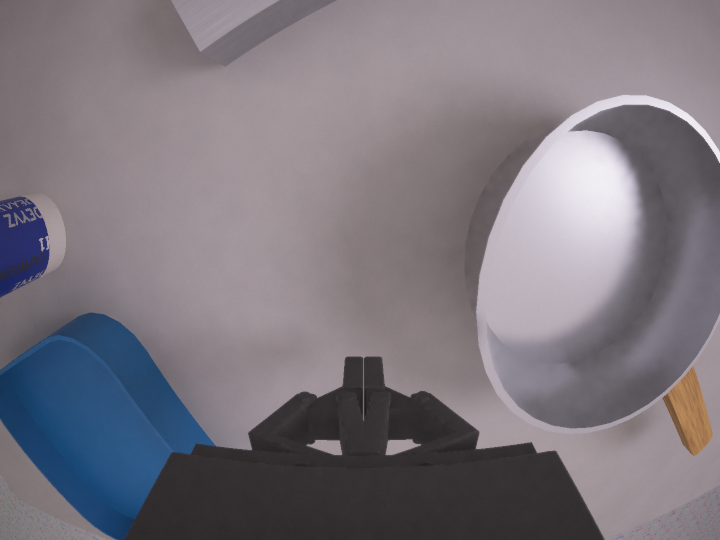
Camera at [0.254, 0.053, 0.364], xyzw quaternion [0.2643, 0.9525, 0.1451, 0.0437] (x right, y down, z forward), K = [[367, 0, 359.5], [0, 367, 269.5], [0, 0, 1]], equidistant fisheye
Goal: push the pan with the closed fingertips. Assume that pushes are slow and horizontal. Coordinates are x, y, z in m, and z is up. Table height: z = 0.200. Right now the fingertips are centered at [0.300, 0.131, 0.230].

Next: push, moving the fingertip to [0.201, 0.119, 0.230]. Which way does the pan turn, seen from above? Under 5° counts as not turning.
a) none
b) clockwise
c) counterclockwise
b

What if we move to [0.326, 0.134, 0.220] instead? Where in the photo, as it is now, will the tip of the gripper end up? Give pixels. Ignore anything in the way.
[319, 390]

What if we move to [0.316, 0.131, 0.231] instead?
[332, 390]

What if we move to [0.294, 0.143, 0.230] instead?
[388, 387]

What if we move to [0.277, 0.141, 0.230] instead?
[420, 368]
